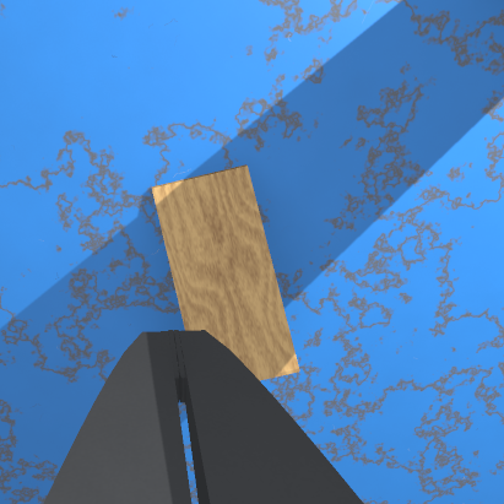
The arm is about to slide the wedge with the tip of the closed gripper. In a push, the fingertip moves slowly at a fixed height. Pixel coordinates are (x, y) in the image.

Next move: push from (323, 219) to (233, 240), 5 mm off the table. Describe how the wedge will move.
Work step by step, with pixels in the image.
In the image, it goes mostly left.
The center of mass is at (226, 295). Projected to the push's height, it's at (223, 288).
The push's line passes above the center of mass.
Pushing left, above the center of mass, turns it counterclockwise.
Answer: It slides, and turns counterclockwise by about 25° (seen from above).
